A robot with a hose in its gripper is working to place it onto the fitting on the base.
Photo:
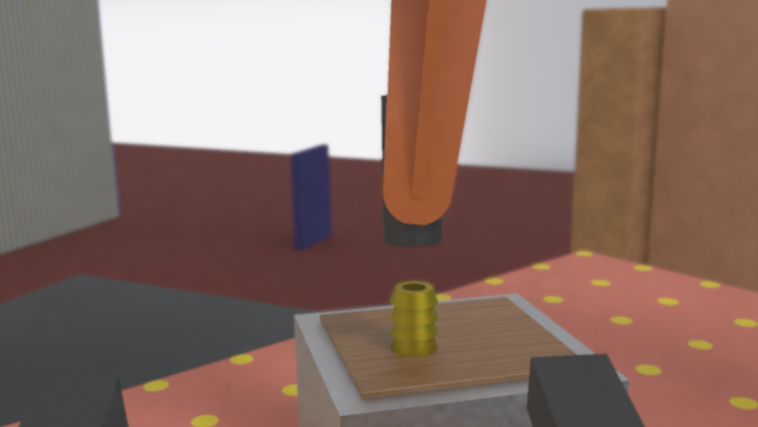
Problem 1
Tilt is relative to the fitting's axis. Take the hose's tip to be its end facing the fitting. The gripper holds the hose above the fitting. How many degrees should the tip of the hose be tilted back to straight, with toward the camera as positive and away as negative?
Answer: -5.6°

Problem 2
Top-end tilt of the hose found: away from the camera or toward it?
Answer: The top end is tilted 5.6° away from the camera.

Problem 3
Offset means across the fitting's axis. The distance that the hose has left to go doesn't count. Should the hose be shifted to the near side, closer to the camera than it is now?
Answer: No

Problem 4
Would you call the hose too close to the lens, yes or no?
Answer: Yes

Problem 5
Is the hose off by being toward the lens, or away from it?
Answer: Toward the lens, 5.0 mm.
